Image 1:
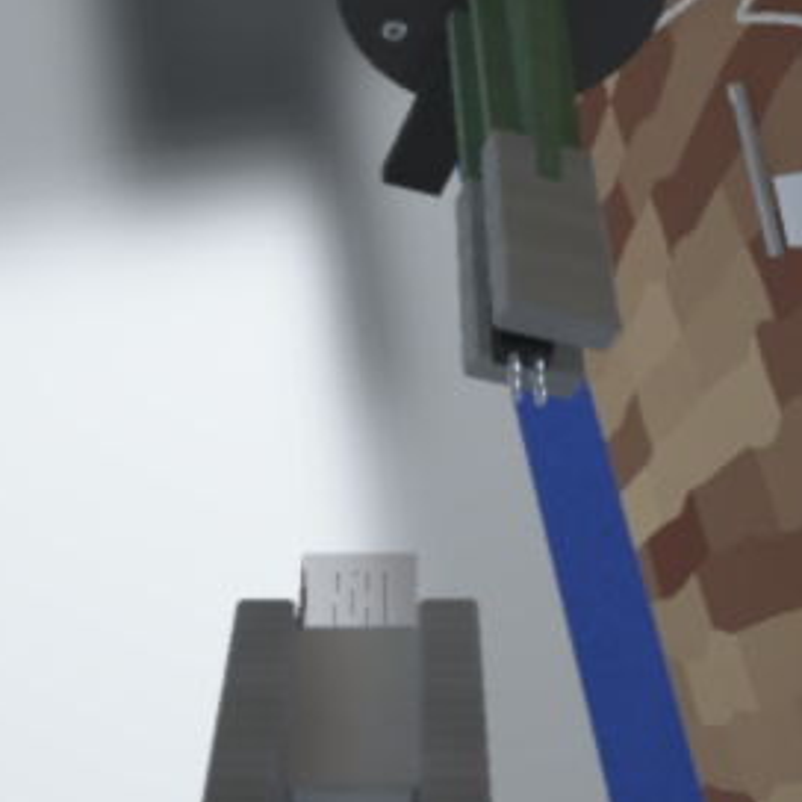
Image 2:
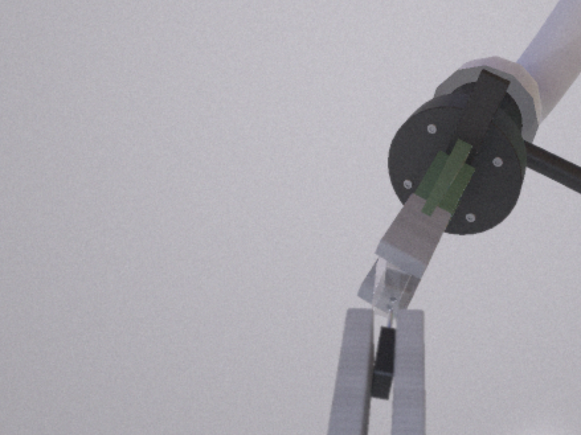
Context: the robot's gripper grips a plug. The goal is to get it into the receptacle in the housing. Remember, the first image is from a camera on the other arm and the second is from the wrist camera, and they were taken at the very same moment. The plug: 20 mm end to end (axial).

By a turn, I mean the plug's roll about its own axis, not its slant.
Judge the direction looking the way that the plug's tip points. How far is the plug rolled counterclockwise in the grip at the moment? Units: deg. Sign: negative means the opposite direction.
-8
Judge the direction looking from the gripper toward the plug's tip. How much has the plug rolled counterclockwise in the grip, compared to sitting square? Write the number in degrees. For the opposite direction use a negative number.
-8
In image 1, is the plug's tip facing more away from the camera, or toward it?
toward
